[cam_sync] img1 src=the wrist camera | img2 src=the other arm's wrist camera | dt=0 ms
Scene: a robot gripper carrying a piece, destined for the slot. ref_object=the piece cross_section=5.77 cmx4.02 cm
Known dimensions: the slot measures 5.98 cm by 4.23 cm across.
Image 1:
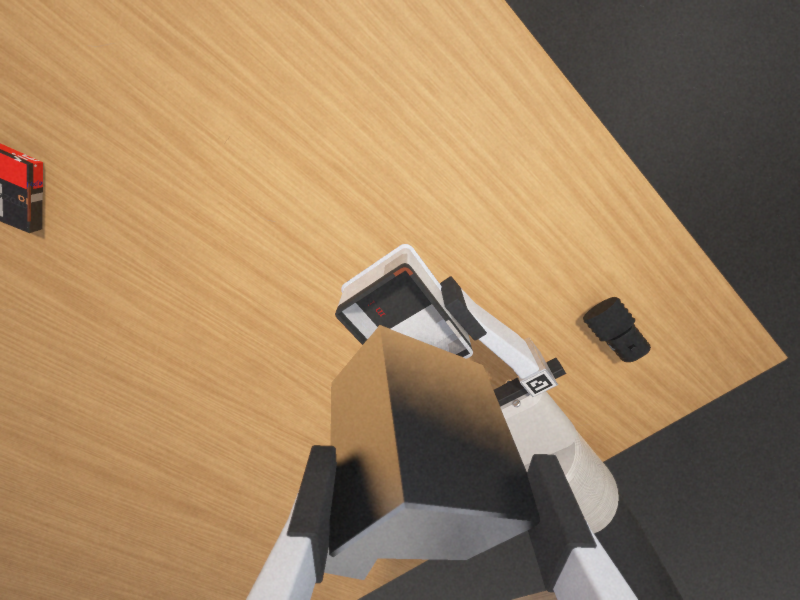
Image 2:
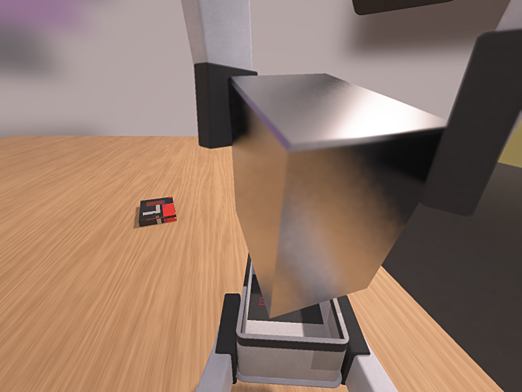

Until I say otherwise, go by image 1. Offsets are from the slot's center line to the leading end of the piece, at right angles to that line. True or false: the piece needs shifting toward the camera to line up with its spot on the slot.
True
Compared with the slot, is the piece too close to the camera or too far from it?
Too far
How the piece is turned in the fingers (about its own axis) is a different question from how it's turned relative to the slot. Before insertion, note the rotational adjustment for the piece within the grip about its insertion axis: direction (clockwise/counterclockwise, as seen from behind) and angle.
Counterclockwise, 33°
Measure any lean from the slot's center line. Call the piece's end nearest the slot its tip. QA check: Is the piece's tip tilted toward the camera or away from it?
The tip is tilted 11° toward the camera.
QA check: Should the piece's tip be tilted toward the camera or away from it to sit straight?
The tip should be tilted 11° away from the camera.
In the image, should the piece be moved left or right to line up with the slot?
Left
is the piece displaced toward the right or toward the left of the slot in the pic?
toward the right
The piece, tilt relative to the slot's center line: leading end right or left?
Left
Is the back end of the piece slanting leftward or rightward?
It slants rightward.
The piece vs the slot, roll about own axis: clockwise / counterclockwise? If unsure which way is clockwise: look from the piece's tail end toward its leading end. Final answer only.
Counterclockwise
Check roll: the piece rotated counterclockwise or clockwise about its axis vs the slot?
Counterclockwise
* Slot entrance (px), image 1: [405, 334]
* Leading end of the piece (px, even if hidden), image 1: [408, 372]
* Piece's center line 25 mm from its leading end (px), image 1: [418, 421]
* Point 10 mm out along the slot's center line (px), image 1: [405, 346]
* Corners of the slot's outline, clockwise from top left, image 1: [337, 314], [405, 270], [470, 353], [406, 387]
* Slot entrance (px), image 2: [287, 280]
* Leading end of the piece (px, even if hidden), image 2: [290, 244]
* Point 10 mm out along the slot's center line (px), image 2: [289, 265]
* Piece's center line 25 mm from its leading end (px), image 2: [297, 203]
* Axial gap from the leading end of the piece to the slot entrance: 26 mm
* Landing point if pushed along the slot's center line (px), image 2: [287, 285]
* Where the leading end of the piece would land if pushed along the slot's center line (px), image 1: [408, 339]
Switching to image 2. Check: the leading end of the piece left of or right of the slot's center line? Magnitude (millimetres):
0 mm
